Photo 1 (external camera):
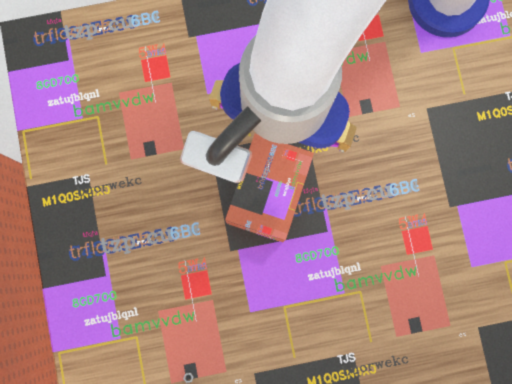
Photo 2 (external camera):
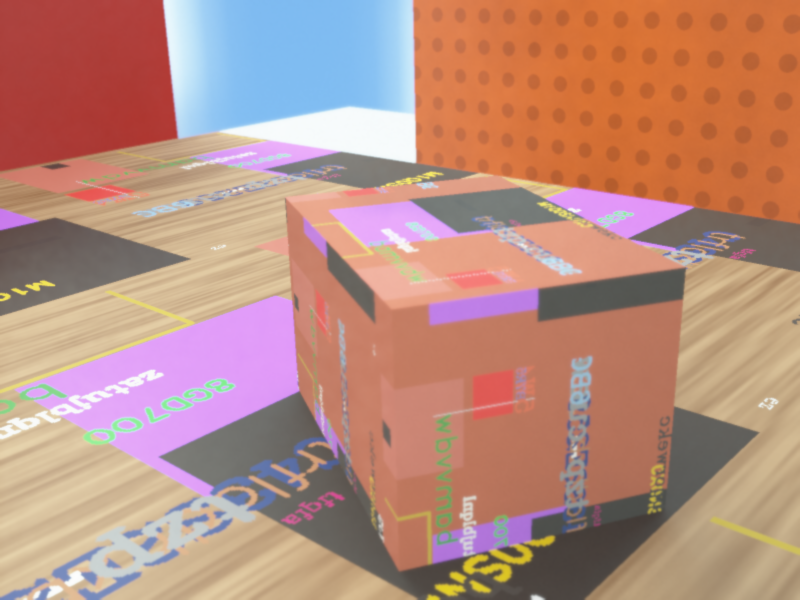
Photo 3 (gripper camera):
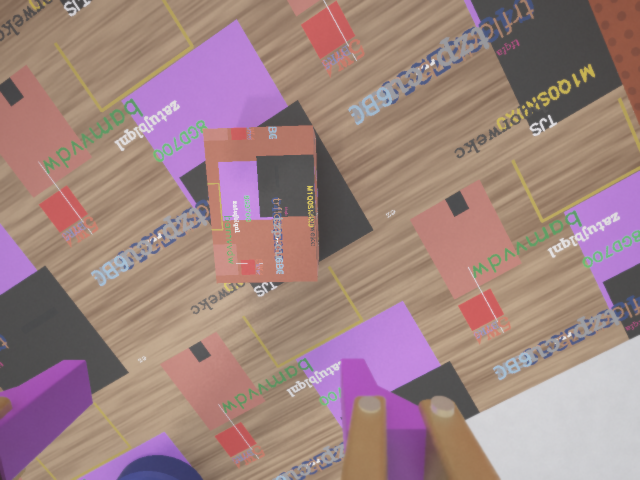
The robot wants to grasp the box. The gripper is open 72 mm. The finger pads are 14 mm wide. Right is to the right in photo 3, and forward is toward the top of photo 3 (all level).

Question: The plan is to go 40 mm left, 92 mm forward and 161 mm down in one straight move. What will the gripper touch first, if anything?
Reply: The box
